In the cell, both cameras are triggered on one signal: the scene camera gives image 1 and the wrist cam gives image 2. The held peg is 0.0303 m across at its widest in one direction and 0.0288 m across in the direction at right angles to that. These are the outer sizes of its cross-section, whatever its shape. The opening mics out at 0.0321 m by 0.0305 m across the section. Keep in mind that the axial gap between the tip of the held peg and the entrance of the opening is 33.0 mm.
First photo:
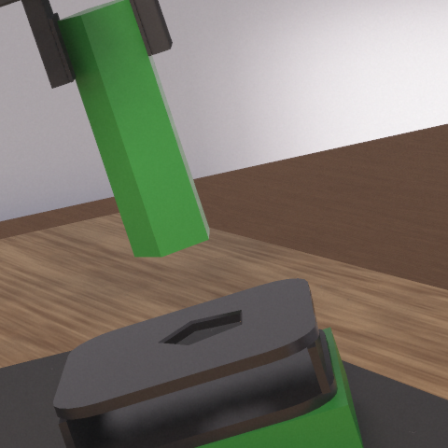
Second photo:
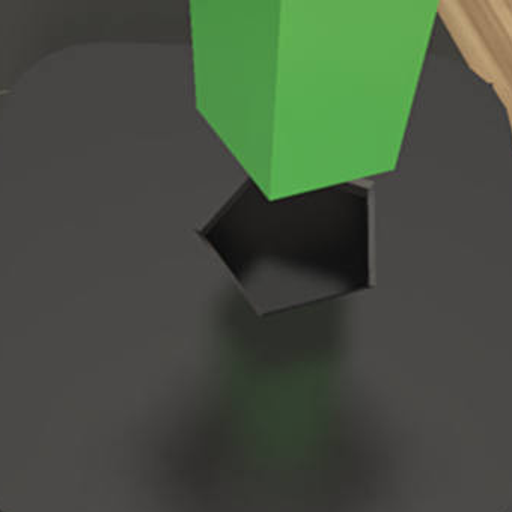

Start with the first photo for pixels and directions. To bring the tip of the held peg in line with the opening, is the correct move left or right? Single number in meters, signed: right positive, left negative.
0.000
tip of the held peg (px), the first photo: x=175, y=244
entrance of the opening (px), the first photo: x=204, y=328
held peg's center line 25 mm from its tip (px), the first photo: x=154, y=180
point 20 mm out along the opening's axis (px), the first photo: x=186, y=277
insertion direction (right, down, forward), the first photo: [0.32, 0.94, 0.08]
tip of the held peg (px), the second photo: x=305, y=111
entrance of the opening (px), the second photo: x=293, y=231
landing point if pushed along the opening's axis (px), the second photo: x=294, y=229
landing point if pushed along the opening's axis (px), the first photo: x=204, y=328
